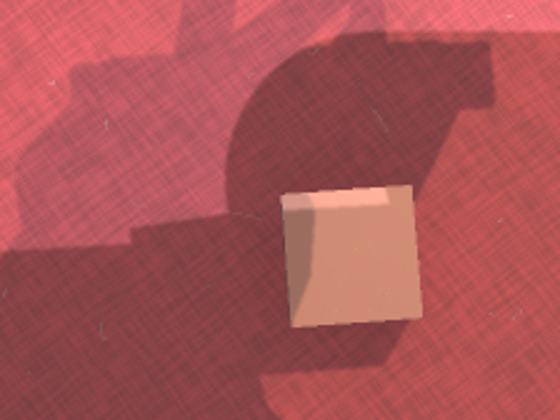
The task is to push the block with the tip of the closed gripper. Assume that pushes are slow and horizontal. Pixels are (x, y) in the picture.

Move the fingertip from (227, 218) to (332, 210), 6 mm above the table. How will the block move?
It slides, and turns clockwise by about 35° (seen from above).
